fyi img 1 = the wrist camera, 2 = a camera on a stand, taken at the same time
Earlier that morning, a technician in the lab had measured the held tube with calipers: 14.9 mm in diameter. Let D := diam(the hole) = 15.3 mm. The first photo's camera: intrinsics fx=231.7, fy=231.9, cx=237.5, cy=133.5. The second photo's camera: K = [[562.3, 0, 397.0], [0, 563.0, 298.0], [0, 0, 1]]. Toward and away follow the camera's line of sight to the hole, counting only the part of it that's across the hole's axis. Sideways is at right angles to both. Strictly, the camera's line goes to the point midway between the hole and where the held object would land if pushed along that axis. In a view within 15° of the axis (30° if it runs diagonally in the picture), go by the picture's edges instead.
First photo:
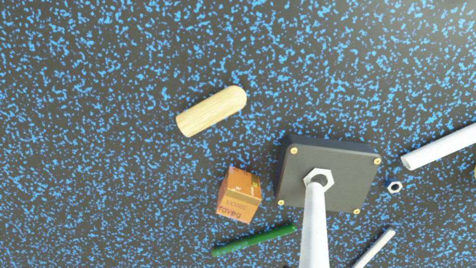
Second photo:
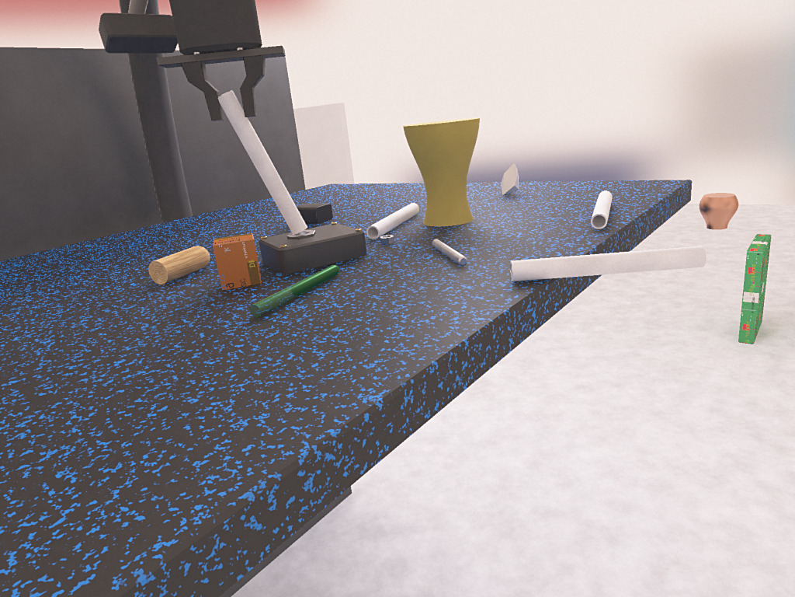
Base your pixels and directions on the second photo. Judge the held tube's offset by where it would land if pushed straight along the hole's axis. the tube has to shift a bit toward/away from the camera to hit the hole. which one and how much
away, 8 mm
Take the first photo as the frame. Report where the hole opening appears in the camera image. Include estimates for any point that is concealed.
(319, 181)
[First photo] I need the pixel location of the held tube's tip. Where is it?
(314, 190)
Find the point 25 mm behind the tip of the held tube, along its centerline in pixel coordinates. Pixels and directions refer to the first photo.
(314, 203)
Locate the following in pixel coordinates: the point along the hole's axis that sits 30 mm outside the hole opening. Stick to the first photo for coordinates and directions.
(330, 203)
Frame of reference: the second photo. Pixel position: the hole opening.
(301, 233)
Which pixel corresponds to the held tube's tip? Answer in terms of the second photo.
(300, 230)
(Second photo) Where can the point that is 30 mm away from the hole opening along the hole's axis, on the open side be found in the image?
(296, 201)
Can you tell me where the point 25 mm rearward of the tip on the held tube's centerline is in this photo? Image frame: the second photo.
(286, 206)
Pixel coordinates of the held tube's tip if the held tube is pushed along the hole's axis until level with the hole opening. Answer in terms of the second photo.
(300, 234)
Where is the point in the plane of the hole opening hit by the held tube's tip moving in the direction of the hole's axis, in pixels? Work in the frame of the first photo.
(313, 187)
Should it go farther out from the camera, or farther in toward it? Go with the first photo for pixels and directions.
Farther in toward the camera, 4 mm.
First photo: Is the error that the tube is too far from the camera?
Yes
